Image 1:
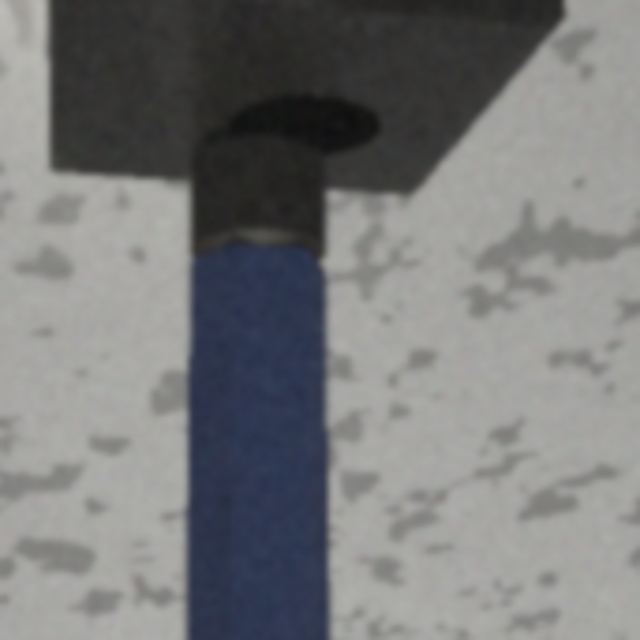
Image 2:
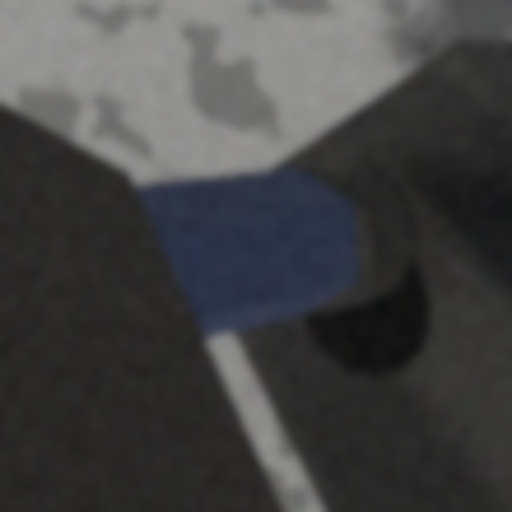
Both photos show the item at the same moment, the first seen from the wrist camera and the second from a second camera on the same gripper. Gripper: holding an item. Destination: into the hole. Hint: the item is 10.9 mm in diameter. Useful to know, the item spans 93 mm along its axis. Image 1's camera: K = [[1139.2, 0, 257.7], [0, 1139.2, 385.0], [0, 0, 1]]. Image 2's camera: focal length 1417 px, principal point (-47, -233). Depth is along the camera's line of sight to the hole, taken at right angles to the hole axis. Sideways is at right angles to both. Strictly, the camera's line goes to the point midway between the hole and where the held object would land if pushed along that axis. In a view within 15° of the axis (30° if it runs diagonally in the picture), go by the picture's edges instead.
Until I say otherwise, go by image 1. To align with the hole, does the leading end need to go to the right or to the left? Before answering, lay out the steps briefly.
Leading end at (258, 153), hole at (304, 128)
Gap along the axis ≈ 0.2 mm
Pushed straight in, it lands at (258, 151)
Its miss has a component of 45.9 px to the left
Scale that way ≈ 12.87 px/mm
Offset = 45.9 / 12.87 = 3.6 mm
Answer: Right
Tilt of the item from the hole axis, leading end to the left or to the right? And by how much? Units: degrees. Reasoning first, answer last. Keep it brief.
Leading end at (258, 153)
30 mm back along its center line: (258, 532)
If it were straight, that would be at (258, 532)
The difference has a component of 0.0 px to the left
At about 13.44 px/mm, that's 0.0 / 13.44 = 0.0 mm
Its back end leans asin(0.0 / 30) = 0° that way
Answer: 0°
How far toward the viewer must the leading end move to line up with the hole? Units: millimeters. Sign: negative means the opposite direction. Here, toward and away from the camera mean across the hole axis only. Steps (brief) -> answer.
Image 1: leading end at (258, 153), hole at (304, 128)
Image 2: leading end at (354, 229), hole at (362, 300)
Let g be the gap along the axis, d the offset away from image 1's camera, and s the offset to the right in image 1
s ≈ -3.6 mm
In image 1 it looks 1.9 mm out along the axis: 0.91 g + 0.41 d + 0.01 s = 1.9
In image 2 it looks -5.4 mm across the axis (down is positive): -0.91 d + 0.41 s = -5.4
Solving: g = 0.2 mm, d = 4.3 mm
Answer: 4.3
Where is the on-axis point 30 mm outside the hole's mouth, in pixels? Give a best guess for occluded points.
(307, 525)
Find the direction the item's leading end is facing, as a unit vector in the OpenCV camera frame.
[0.00, -0.98, 0.20]
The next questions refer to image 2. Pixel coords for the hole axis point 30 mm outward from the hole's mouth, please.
(158, 355)
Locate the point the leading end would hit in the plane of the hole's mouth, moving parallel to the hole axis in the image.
(355, 229)
